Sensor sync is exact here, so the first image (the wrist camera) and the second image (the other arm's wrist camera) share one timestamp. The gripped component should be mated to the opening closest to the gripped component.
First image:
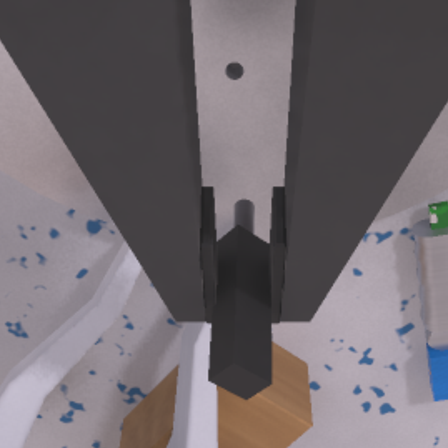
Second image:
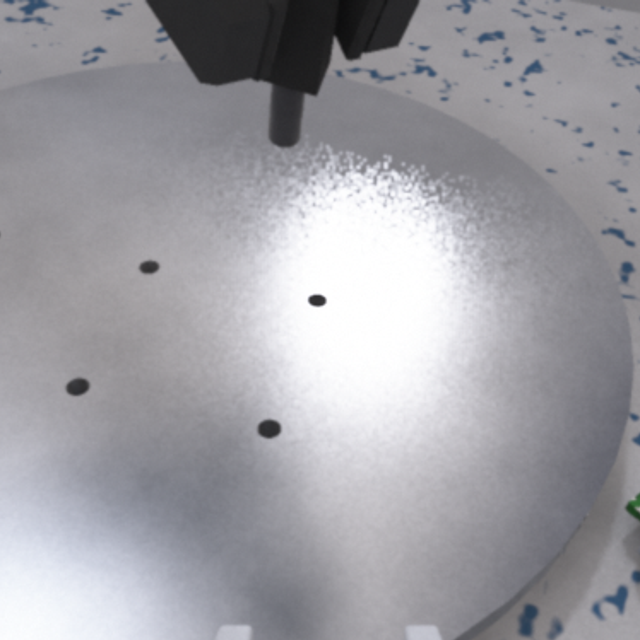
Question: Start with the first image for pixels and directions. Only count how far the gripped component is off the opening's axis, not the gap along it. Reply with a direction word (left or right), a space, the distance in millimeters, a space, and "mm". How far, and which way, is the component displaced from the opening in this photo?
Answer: right 2.3 mm

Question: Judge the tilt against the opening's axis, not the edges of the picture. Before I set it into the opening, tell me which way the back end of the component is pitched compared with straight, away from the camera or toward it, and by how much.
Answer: Away from the camera by 12.6°

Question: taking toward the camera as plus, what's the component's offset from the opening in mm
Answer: -2.2 mm
